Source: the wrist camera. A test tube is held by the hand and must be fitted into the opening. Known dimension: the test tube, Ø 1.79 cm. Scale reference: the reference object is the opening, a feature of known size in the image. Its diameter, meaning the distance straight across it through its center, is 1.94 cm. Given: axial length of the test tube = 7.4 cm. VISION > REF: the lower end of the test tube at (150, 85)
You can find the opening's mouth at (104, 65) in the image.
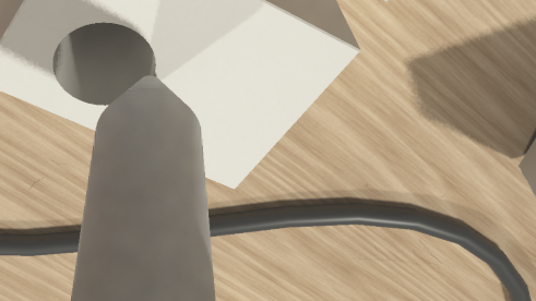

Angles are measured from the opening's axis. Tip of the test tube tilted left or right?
Right
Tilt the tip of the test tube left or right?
Left
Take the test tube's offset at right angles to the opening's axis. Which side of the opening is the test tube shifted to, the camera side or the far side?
The far side, 4 mm.
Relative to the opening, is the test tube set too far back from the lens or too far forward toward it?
Too far back from the lens, 4 mm.
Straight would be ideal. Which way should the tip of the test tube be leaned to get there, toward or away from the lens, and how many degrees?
Toward the lens, 7°
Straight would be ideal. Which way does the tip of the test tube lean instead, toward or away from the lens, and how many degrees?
Away from the lens, 7°
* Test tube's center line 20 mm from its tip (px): (148, 150)
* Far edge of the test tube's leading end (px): (149, 95)
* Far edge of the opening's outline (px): (105, 105)
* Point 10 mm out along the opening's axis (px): (103, 99)
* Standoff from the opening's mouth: 2 mm
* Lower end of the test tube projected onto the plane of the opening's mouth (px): (149, 79)
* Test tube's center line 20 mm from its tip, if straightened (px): (154, 161)
